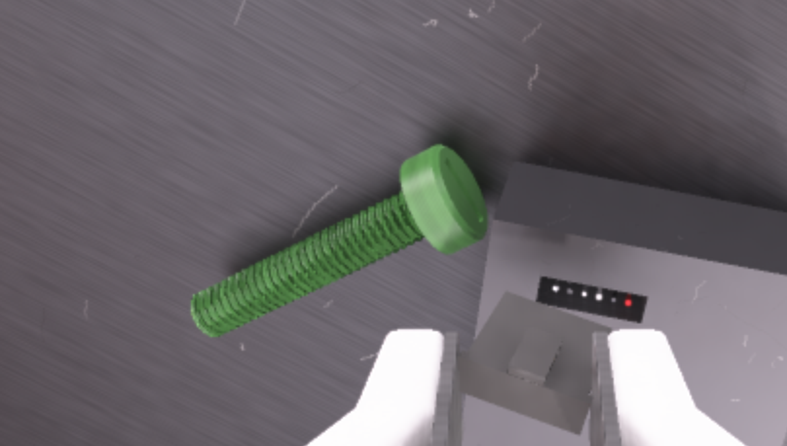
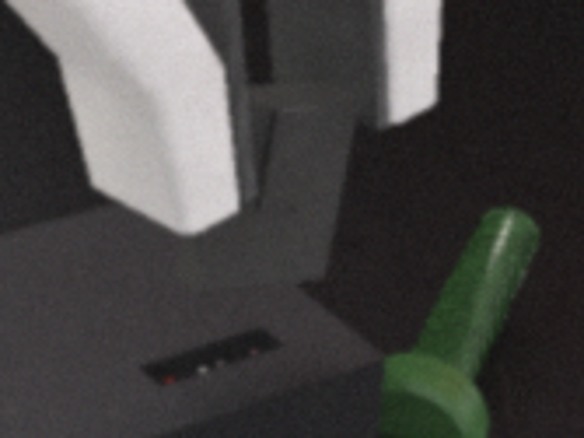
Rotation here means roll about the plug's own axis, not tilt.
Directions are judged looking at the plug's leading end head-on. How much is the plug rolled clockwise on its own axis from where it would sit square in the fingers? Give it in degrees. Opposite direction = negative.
-15
